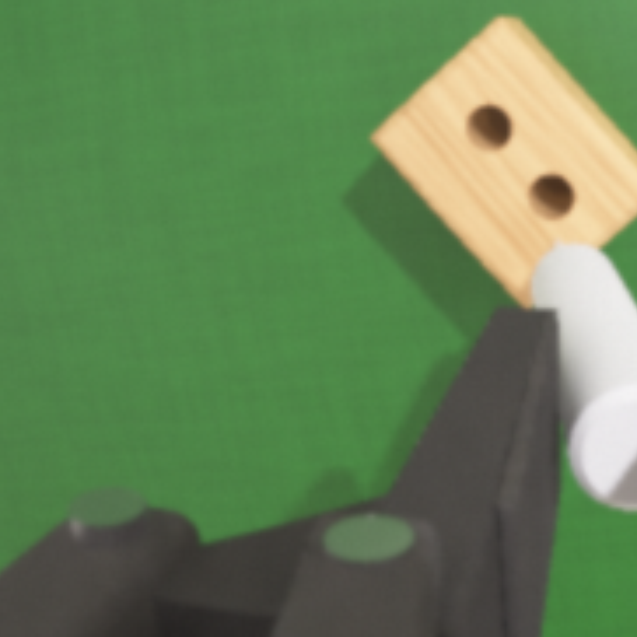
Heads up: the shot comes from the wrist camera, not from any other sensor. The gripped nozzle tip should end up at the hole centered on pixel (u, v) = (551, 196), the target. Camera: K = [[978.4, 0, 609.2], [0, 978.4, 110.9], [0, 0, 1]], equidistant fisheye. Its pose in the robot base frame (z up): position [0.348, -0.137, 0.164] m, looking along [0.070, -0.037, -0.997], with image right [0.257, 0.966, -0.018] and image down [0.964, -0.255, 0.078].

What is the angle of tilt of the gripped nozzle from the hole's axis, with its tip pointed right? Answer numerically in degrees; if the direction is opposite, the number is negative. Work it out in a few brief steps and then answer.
Tip at (557,244)
50 mm back along its center line: (592,332)
If it were straight, that would be at (528,333)
The difference has a component of 63.7 px right
At about 8.46 px/mm, that's 63.7 / 8.46 = 7.5 mm
Its back end leans asin(7.5 / 50) = 9° that way, so its tip points left
Final answer: -9
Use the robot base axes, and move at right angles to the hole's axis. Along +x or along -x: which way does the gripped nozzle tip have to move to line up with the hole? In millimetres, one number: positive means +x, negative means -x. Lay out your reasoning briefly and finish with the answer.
Move right ≈ -1.0 mm, along [0.26, 0.97, 0.00]
Move toward the bottom of the picture ≈ -8.0 mm, along [0.97, -0.26, 0.00]
x: -1.0 × 0.26 + -8.0 × 0.97 = -8.0 mm
Final answer: -8.0
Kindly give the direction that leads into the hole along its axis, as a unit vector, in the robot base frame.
[0.00, 0.00, -1.00]
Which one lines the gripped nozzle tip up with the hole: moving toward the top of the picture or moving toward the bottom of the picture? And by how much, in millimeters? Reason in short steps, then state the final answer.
Tip at (557,244), hole at (551,196)
Gap along the axis ≈ 0.3 mm
Pushed straight in, it lands at (558,243)
Its miss has a component of 46.9 px toward the bottom of the picture
Scale that way ≈ 5.86 px/mm
Offset = 46.9 / 5.86 = 8.0 mm
Final answer: 8.0 mm up
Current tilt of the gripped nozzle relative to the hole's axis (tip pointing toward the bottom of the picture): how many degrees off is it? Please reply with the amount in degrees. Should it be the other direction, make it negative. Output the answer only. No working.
0
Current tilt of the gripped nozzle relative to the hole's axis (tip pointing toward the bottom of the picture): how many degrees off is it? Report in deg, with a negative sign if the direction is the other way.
0
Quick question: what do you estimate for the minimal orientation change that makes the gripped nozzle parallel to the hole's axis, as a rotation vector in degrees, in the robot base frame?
[8, -2, 0]
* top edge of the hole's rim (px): (551,173)
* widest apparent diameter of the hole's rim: 48 px
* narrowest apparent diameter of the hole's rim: 47 px
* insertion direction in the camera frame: [0.02, -0.08, 1.00]
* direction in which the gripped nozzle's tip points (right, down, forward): [-0.13, -0.08, 0.99]
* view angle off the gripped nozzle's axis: 13°
